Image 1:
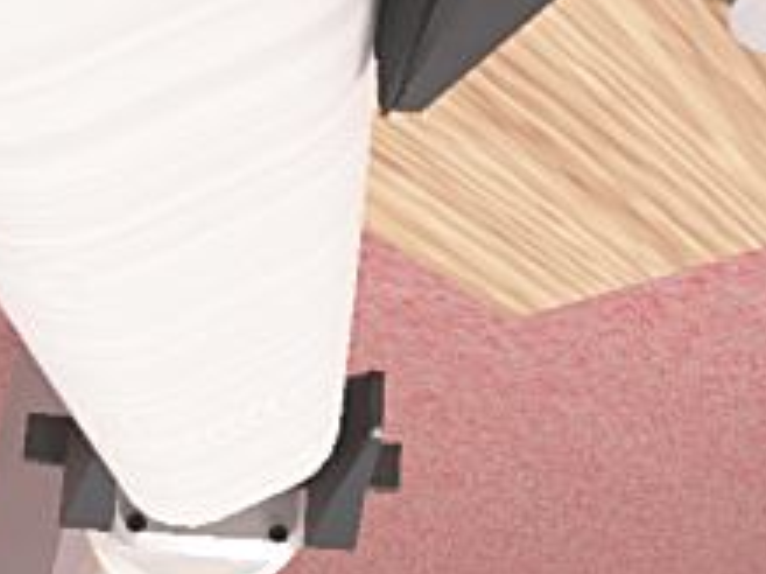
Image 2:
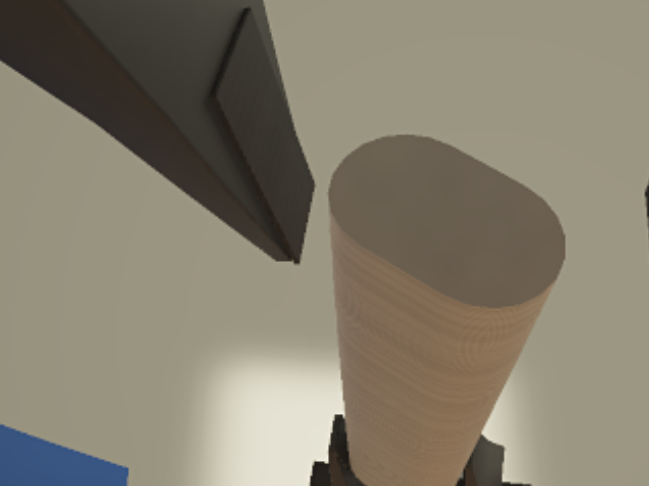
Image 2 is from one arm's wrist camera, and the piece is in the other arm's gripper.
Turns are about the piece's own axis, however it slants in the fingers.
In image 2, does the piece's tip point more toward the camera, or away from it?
toward

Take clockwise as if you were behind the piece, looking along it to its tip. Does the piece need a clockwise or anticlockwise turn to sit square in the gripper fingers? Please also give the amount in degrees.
clockwise, 25°
